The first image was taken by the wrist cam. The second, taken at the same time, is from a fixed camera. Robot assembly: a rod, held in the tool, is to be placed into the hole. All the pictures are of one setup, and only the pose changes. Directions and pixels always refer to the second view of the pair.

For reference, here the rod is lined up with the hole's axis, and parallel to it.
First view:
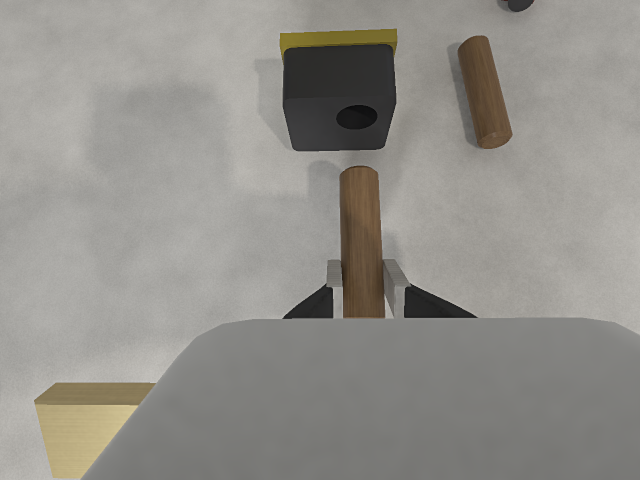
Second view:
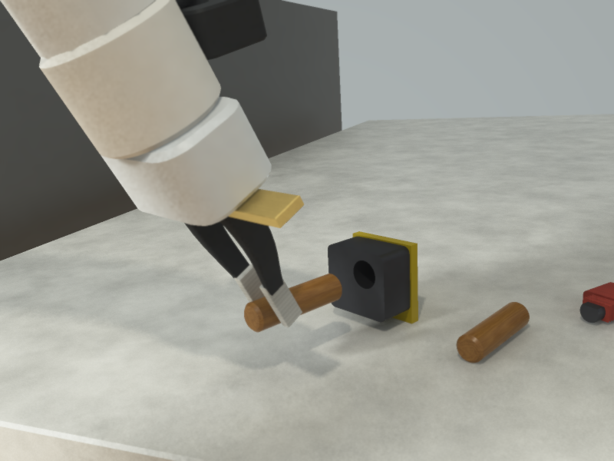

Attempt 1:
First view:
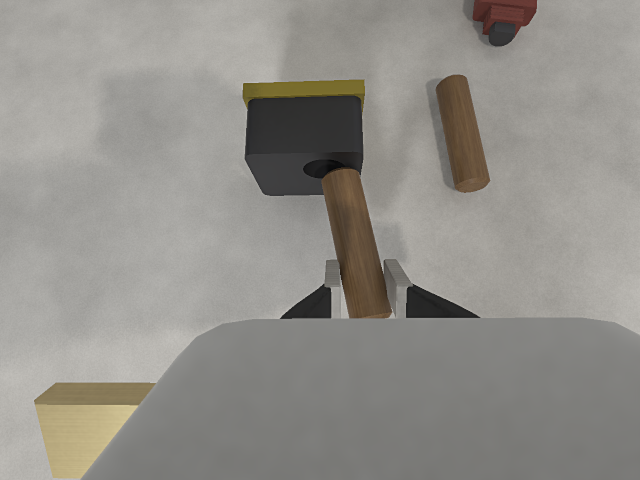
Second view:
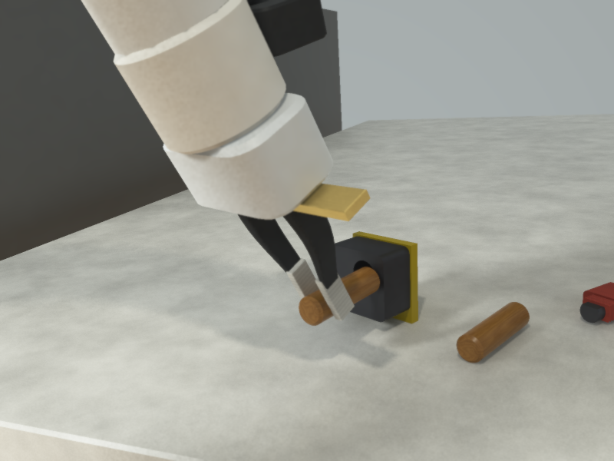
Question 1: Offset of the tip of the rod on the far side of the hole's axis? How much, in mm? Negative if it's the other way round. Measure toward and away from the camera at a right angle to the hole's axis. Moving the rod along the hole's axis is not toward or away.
-5.7
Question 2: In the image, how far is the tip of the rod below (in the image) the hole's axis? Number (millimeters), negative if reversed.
4.1
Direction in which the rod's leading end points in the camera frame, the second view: [0.60, -0.22, 0.77]
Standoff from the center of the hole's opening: 2.5 mm

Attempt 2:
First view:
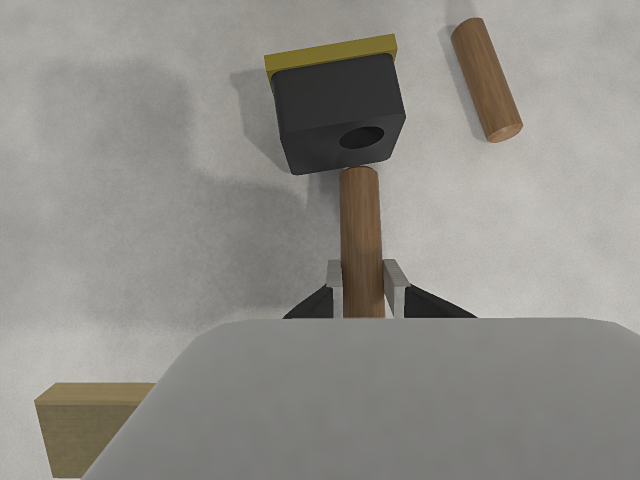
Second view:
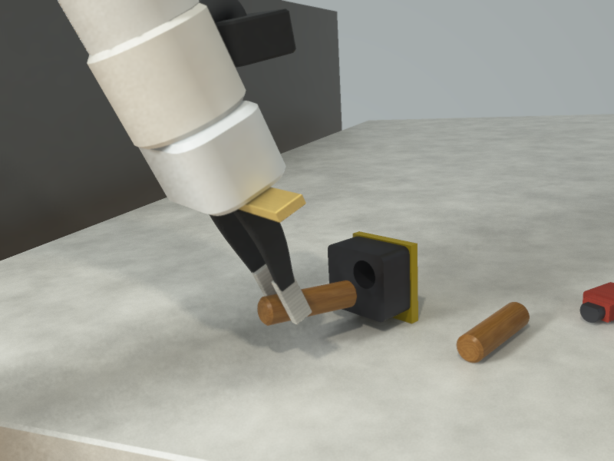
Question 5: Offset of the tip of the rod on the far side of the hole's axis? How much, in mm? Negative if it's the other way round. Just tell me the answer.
7.2
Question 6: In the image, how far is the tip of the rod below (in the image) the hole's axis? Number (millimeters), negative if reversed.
8.0
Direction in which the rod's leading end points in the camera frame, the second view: [0.83, -0.11, 0.55]
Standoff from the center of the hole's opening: 11.4 mm
